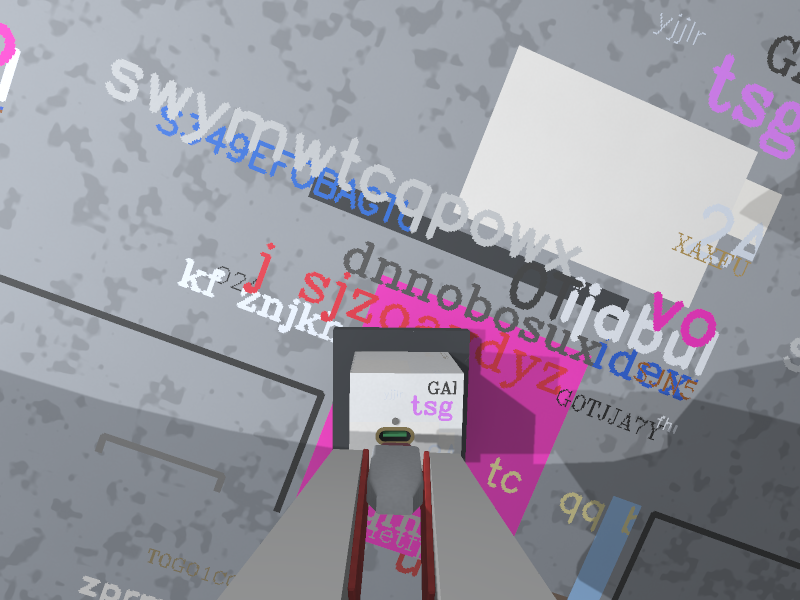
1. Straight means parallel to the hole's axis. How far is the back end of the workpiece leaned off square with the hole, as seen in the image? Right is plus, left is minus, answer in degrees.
-2°
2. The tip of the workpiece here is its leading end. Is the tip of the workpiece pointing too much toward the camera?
No
